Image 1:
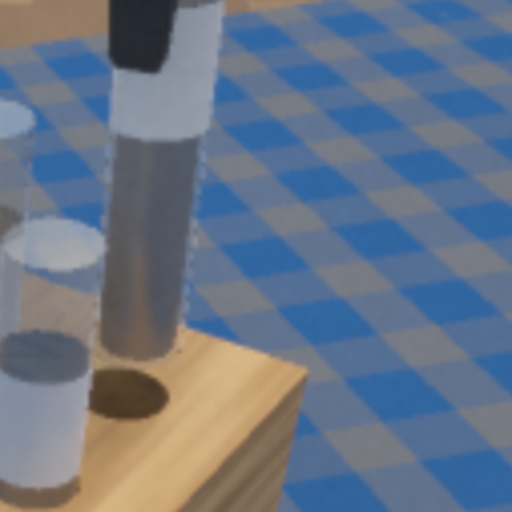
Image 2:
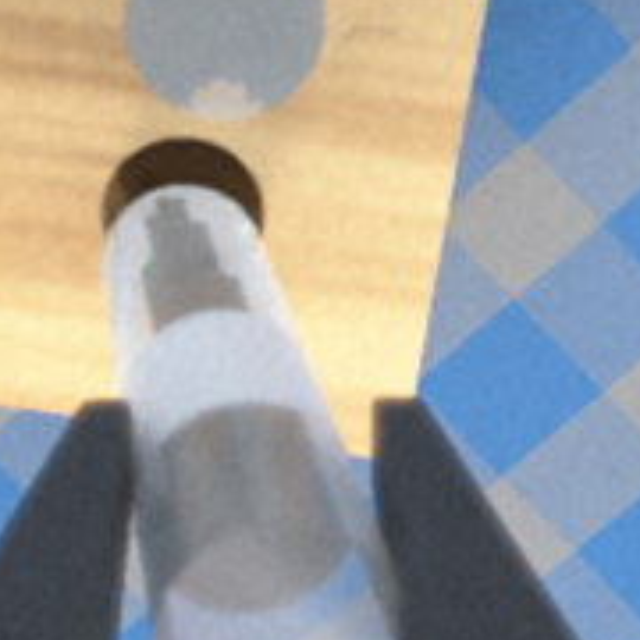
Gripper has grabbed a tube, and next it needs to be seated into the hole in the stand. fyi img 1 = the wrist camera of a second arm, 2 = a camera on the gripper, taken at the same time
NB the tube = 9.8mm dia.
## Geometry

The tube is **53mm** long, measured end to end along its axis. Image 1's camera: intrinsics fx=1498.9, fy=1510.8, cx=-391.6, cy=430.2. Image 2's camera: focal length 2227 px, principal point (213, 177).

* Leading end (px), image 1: (135, 351)
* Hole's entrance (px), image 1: (121, 393)
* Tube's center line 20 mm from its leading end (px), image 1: (152, 184)
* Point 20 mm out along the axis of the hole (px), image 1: (141, 243)
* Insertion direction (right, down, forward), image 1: [0.10, 0.79, 0.60]
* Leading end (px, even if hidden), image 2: (181, 260)
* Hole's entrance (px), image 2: (183, 215)
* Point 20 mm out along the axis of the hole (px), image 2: (174, 327)
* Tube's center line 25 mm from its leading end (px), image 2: (217, 394)
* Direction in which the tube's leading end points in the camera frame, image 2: [-0.09, -0.23, 0.97]
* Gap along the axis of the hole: 0.61 cm
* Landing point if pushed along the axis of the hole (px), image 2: (184, 228)
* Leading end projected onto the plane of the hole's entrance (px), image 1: (129, 395)
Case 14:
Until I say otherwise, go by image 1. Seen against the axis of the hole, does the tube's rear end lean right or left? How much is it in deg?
Left, 2°
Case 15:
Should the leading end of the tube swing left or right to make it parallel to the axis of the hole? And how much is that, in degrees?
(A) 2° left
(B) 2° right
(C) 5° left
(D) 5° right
A
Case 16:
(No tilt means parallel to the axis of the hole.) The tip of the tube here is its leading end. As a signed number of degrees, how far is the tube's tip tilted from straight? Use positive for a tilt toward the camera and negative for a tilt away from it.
+6°
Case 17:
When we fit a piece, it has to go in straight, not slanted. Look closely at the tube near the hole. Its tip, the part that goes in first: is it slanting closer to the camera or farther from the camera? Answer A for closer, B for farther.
A
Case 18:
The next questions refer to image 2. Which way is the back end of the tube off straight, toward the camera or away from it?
Toward the camera, by 4°.
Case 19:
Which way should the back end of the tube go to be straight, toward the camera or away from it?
Away from the camera, by 4°.
